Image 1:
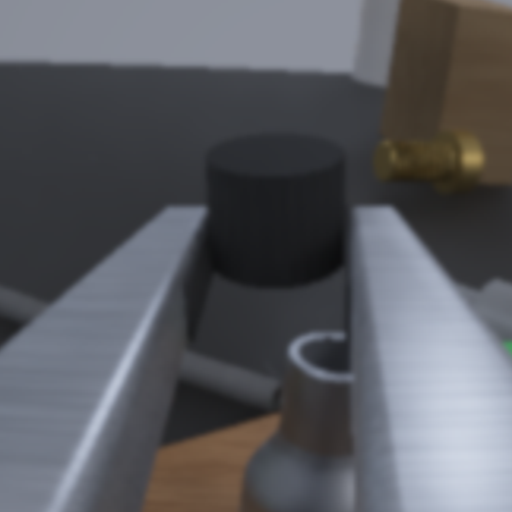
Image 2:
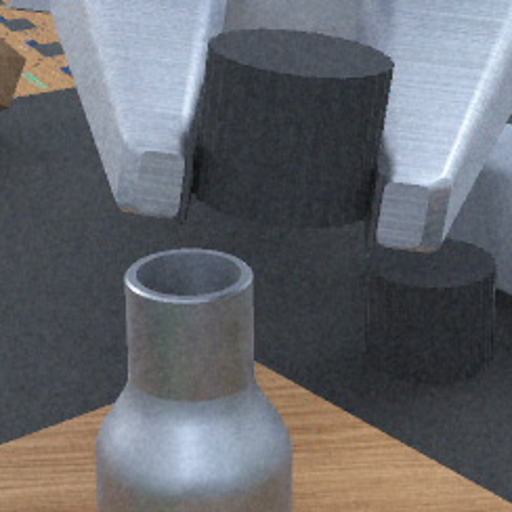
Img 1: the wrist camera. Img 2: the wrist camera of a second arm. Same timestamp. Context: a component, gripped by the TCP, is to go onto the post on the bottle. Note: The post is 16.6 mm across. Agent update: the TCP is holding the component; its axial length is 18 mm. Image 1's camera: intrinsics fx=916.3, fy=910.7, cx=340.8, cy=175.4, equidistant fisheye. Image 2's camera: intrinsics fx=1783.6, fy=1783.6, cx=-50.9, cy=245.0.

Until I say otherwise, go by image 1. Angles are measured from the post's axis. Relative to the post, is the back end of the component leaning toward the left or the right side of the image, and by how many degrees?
Toward the left side, 7.8 degrees
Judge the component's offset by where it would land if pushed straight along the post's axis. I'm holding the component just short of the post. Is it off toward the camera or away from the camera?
It's off away from the camera.
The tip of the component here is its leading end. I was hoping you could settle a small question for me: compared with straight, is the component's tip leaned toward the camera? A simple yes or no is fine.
No
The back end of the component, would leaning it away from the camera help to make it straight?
Yes
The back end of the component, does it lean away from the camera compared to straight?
No
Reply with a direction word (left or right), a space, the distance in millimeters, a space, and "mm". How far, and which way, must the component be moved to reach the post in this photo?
right 12 mm
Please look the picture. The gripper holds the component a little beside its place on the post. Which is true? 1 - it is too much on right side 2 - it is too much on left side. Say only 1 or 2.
2
